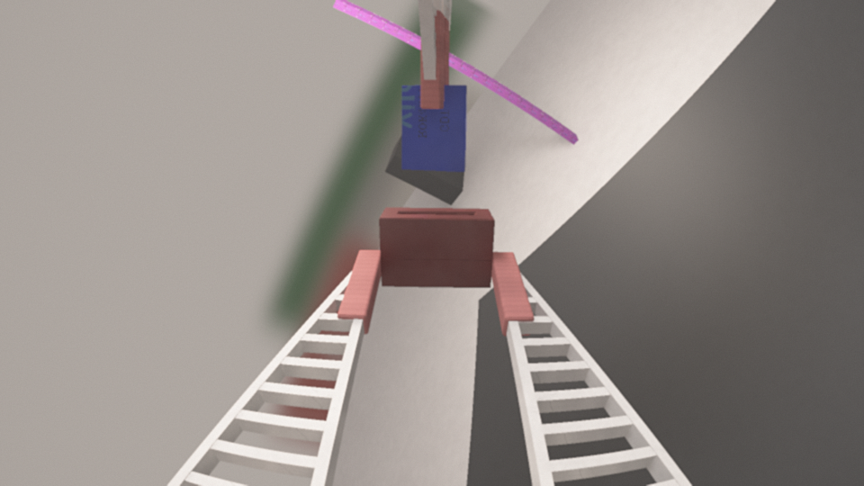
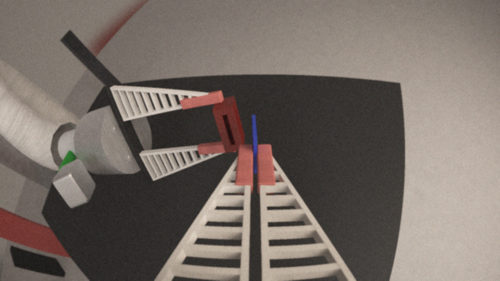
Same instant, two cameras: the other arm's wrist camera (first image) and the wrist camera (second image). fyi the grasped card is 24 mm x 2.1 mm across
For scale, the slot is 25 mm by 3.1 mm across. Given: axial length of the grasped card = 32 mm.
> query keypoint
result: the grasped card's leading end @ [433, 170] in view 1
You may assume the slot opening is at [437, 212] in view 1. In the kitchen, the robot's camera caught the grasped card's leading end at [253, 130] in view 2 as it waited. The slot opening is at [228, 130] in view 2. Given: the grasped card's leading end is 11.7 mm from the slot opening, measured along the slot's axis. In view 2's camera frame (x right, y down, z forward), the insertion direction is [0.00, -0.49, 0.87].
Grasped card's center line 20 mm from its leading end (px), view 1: [433, 117]
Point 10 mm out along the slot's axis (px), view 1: [437, 183]
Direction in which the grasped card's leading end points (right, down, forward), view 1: [-0.01, 0.95, 0.32]
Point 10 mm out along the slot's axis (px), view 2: [227, 137]
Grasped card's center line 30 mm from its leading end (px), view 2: [255, 154]
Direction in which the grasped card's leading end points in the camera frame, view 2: [-0.01, -0.49, 0.87]
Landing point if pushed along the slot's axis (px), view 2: [253, 123]
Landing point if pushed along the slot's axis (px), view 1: [433, 200]
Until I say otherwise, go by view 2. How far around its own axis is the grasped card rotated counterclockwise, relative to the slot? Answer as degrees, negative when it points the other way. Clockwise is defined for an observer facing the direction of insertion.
-11
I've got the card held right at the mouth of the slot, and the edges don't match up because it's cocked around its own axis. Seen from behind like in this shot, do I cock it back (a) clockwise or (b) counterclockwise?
b
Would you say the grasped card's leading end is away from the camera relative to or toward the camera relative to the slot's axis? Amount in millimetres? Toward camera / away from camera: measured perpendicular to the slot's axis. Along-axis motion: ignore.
Toward, 7.1 mm
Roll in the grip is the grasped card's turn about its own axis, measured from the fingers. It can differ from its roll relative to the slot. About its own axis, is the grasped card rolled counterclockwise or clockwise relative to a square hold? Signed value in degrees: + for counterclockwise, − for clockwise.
0
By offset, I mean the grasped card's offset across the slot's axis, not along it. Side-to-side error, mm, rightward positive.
17.9 mm
